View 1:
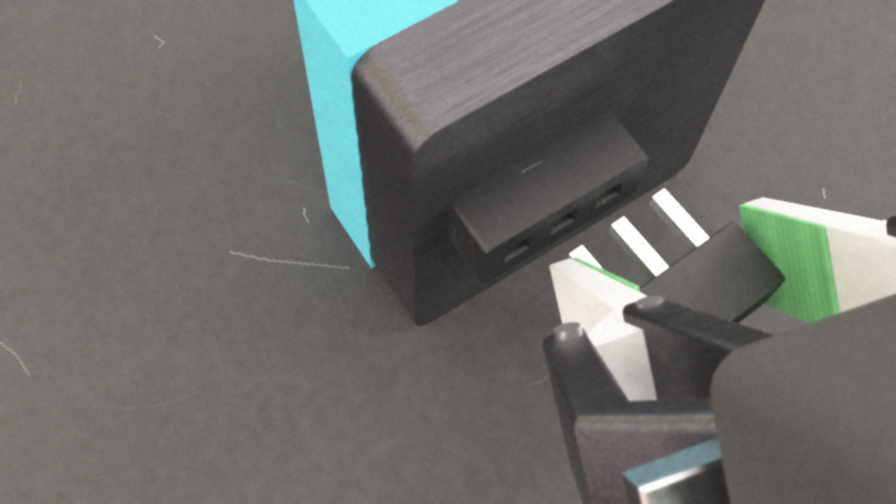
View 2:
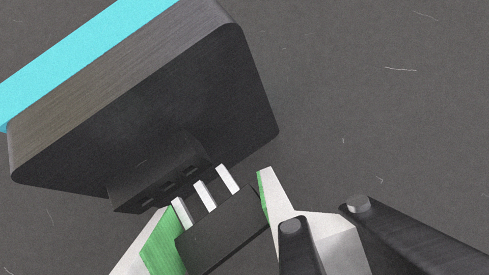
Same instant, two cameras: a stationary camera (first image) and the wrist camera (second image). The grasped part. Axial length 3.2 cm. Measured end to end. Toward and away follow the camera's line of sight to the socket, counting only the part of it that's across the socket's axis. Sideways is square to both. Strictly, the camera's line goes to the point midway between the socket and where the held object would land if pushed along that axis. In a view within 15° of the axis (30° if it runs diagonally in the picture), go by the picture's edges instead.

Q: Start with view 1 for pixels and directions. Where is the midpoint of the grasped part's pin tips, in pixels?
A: [616, 224]

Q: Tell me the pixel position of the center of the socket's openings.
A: [564, 221]

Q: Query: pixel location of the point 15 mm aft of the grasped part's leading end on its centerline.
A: [660, 275]

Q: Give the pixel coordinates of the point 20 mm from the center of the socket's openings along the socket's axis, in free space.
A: [620, 294]

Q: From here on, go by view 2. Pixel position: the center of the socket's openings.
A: [166, 186]

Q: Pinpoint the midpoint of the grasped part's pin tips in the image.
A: [198, 183]

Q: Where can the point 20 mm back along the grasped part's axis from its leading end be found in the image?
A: [221, 221]

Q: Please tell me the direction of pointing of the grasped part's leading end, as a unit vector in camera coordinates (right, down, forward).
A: [-0.56, -0.71, 0.43]

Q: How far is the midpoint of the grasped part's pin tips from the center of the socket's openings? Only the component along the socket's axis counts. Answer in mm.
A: 5 mm

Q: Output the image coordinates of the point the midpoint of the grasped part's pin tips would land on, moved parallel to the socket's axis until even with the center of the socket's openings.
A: [193, 174]

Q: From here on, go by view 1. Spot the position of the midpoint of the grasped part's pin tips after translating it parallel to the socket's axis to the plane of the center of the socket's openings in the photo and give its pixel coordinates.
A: [603, 207]

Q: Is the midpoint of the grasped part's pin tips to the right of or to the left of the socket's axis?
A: right

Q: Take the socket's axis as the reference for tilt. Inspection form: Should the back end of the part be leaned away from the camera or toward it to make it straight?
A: The back end should be leaned 2° toward the camera.

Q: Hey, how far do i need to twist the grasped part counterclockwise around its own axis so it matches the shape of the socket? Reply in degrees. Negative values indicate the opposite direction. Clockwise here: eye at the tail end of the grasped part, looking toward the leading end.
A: 2

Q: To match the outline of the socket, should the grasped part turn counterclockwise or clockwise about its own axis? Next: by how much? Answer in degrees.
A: 2° counterclockwise

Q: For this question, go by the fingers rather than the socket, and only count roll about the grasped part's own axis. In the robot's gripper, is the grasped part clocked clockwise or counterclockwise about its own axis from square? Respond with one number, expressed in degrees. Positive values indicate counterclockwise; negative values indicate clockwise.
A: 1

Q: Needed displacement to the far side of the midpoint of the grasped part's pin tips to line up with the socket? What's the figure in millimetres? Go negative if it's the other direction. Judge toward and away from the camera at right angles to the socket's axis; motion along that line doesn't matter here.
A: -9

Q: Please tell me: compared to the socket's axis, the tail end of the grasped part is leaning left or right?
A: right
